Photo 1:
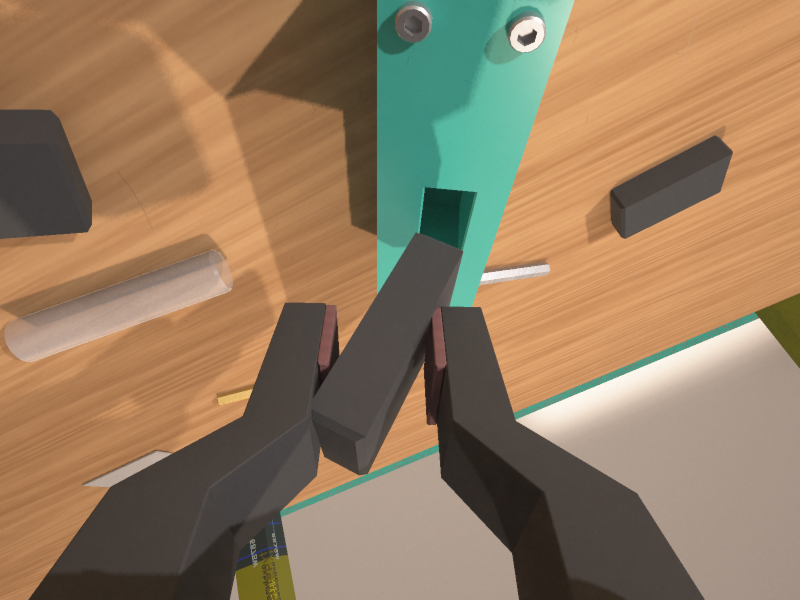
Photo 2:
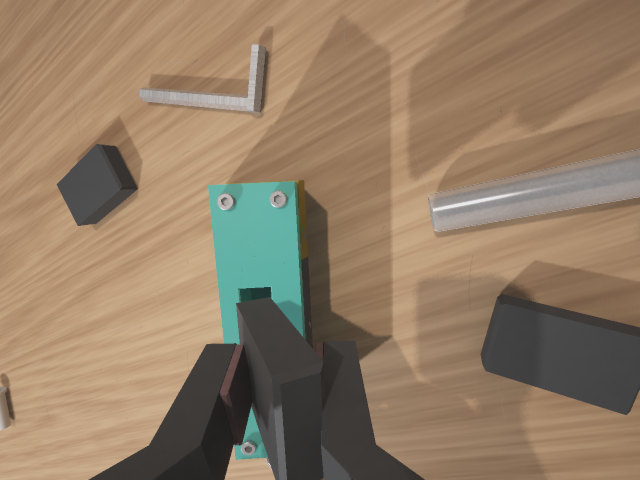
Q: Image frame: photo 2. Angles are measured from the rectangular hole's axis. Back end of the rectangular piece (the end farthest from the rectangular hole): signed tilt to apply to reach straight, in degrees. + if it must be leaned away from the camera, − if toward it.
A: 7°
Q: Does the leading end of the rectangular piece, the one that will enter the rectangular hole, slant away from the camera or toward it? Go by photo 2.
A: away
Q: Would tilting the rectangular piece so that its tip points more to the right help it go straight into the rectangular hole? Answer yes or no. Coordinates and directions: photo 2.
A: yes
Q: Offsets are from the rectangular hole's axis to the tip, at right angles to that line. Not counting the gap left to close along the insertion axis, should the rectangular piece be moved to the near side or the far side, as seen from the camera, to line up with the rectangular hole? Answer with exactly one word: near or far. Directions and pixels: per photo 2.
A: far
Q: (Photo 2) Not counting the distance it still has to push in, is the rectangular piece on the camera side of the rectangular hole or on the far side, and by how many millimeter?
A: On the camera side, 1.1 mm.
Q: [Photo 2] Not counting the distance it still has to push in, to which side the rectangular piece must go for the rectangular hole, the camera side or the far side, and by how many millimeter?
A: To the far side, 1.1 mm.
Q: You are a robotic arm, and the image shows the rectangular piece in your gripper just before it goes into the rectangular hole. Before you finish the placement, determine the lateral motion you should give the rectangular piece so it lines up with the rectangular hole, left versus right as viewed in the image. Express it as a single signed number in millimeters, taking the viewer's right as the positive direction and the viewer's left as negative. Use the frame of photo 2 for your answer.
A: -0.8 mm
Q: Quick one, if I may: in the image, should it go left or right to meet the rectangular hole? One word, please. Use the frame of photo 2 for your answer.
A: left
